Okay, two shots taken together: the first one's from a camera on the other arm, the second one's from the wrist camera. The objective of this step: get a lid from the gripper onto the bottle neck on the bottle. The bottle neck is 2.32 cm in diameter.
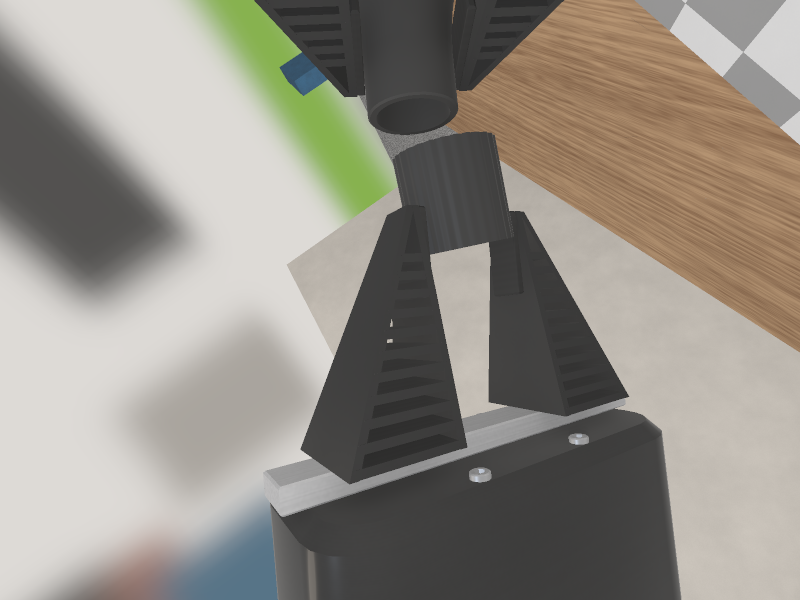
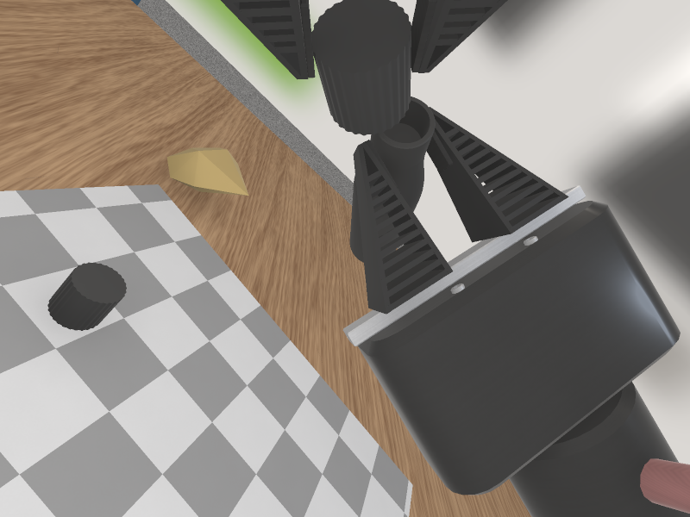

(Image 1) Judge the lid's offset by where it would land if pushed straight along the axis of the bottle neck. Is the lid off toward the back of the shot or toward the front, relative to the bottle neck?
Toward the back
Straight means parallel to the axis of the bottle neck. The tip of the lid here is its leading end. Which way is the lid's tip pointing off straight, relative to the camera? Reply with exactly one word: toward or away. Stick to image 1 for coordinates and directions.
toward
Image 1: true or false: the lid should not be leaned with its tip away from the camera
false
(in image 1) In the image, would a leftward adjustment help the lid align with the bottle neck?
Yes
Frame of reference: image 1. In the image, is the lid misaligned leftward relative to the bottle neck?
No
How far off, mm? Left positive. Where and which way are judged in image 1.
-7.1 mm
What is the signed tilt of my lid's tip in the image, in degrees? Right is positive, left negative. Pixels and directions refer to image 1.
-6°
